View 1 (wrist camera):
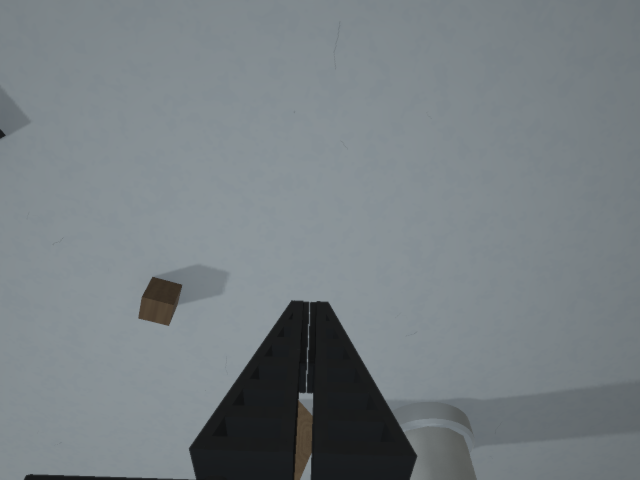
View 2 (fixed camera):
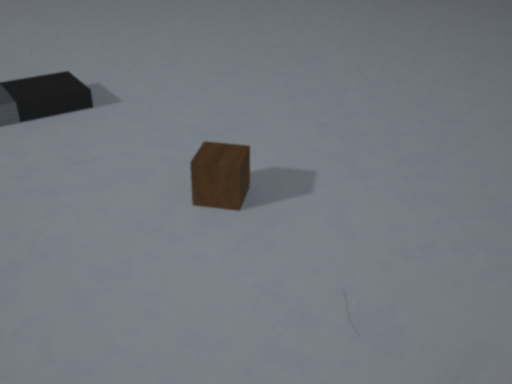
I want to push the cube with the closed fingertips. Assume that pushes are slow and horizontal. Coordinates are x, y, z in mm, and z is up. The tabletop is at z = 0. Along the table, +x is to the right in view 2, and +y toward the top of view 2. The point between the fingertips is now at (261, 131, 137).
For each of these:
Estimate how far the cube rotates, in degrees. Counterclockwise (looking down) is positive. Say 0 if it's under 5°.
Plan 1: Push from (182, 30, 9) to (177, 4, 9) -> -38
